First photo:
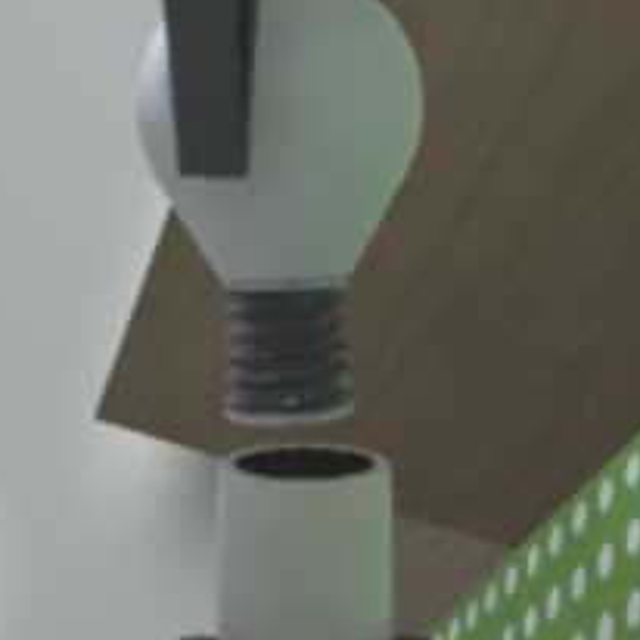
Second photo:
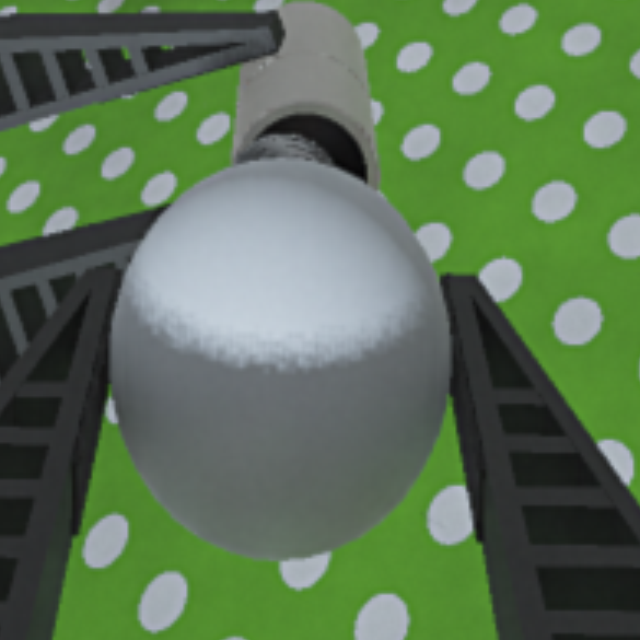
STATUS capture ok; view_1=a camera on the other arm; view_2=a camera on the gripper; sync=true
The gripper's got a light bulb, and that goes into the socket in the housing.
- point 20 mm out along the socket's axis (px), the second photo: x=306, y=248
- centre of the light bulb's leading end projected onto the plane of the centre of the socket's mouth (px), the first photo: x=290, y=467
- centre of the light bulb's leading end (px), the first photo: x=290, y=414
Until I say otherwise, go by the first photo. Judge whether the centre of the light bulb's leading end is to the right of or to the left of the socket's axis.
left
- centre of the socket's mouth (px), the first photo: x=304, y=462
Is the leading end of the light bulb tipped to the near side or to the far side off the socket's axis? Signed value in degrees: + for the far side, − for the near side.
-0.9
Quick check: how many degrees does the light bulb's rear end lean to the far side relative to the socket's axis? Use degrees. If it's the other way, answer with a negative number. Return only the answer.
0.9
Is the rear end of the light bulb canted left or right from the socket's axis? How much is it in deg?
2.2° left
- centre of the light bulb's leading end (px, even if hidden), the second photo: x=283, y=192
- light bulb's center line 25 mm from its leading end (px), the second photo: x=281, y=282
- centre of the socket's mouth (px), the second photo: x=305, y=176
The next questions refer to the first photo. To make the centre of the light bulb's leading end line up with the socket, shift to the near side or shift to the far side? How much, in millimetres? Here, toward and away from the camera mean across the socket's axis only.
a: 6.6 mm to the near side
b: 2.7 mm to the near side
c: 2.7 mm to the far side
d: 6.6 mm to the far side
c
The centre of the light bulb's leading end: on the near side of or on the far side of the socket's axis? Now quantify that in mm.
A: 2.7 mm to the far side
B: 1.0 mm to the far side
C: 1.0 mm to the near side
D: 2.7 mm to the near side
D
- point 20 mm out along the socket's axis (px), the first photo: x=304, y=299
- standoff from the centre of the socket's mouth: 6.2 mm
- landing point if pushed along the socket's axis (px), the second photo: x=283, y=171
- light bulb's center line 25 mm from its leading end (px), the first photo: x=283, y=211
